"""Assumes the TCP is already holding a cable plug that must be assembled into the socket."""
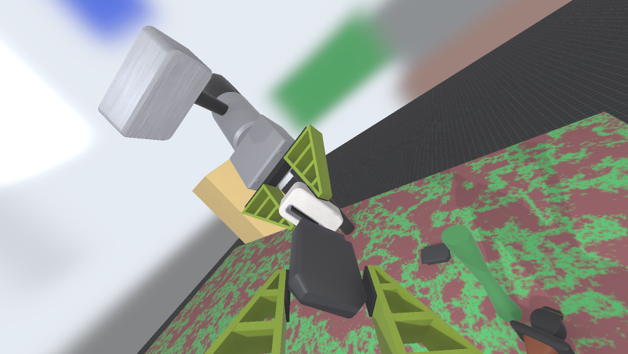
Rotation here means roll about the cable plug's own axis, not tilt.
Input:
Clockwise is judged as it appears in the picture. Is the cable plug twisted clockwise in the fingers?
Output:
Yes

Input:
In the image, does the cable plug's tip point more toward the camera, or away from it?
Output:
Away

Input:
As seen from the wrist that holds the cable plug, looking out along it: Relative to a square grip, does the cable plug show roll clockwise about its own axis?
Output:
Yes

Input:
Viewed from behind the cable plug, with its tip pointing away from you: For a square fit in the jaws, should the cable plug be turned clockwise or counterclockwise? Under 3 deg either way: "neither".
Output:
Counterclockwise

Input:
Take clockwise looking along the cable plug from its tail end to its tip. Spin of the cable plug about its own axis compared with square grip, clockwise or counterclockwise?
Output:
Clockwise
